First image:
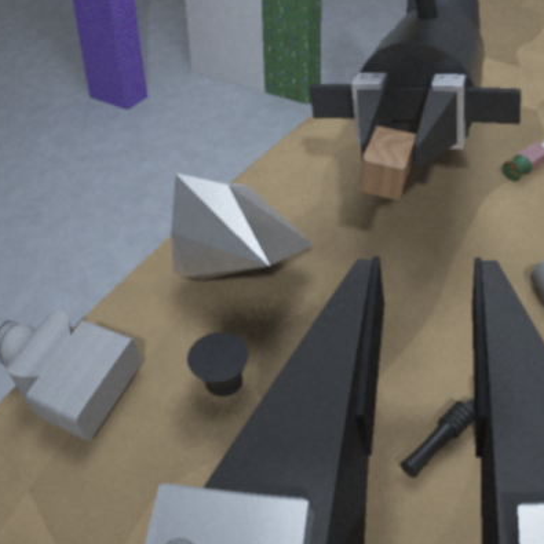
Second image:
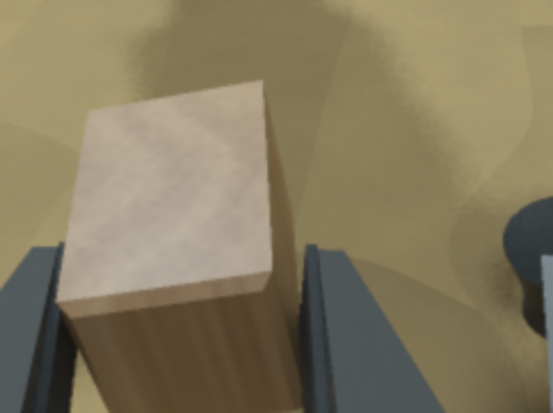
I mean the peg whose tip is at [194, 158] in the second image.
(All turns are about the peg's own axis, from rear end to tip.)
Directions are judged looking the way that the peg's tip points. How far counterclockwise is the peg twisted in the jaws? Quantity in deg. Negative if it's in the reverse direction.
12
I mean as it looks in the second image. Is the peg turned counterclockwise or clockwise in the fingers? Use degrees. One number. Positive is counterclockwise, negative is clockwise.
12
